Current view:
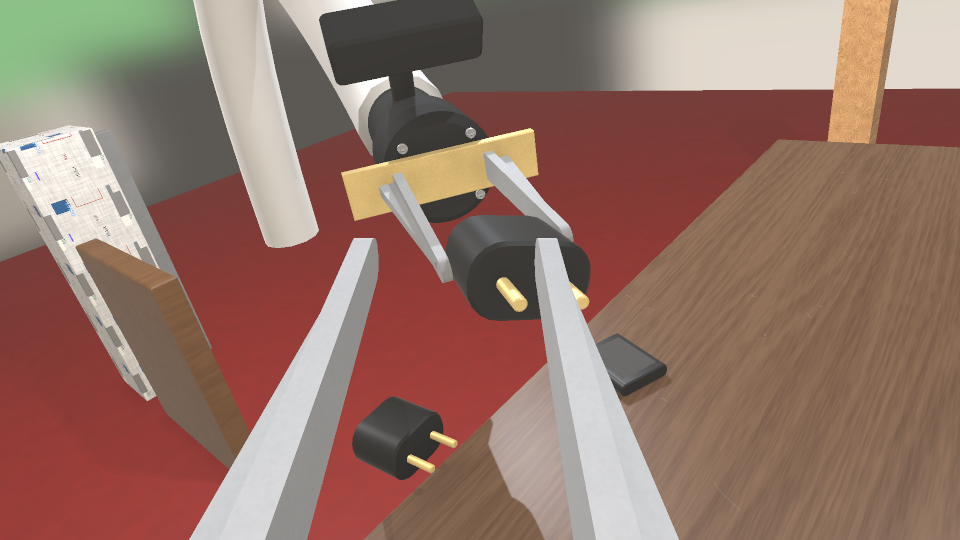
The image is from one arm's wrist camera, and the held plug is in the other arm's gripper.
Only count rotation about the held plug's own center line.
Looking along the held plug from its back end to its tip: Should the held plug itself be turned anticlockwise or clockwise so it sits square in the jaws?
clockwise
